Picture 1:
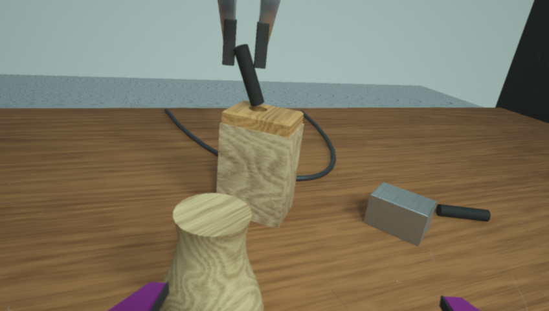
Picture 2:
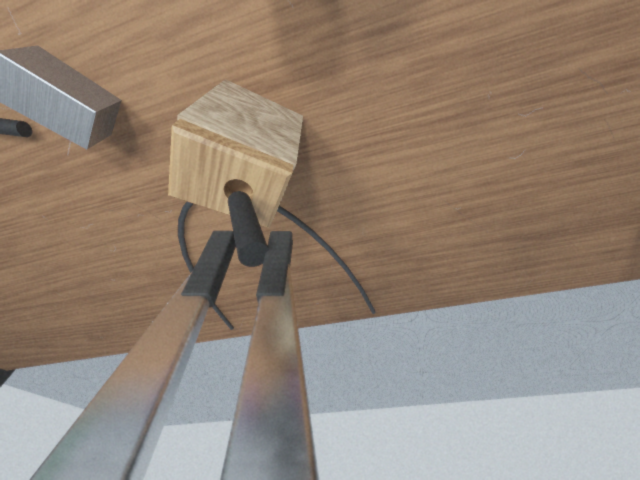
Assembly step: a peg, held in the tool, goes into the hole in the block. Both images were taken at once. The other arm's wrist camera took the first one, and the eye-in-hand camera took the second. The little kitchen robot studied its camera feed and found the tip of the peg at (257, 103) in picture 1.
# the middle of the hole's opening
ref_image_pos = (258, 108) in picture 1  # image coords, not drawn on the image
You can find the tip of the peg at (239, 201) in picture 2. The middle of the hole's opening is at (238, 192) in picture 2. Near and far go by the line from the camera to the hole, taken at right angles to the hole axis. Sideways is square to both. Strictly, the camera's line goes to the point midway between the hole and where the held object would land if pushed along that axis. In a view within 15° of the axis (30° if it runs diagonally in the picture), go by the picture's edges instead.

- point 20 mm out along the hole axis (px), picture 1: (260, 83)
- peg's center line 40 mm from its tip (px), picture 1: (242, 52)
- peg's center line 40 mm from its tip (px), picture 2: (252, 247)
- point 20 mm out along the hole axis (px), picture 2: (228, 216)
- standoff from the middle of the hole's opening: 3.8 mm
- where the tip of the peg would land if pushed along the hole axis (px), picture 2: (241, 197)
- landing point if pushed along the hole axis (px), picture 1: (257, 107)
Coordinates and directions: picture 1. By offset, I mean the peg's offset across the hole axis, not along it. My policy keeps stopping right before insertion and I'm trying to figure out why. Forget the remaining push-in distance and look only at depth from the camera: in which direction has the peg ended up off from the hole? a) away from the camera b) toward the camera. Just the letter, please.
a
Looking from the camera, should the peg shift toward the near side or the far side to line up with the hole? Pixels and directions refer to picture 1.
Near side
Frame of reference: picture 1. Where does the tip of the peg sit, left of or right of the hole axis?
left
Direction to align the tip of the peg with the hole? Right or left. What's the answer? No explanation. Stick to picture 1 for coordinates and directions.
right
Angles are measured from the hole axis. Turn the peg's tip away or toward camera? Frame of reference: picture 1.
toward
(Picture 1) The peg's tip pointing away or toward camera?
away
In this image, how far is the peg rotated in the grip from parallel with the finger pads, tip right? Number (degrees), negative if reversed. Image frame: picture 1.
21
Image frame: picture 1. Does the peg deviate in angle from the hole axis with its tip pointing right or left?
right
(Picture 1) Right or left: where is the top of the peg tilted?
left
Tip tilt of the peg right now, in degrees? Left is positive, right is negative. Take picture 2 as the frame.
+15°
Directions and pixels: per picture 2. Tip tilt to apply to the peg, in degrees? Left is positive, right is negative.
-15°
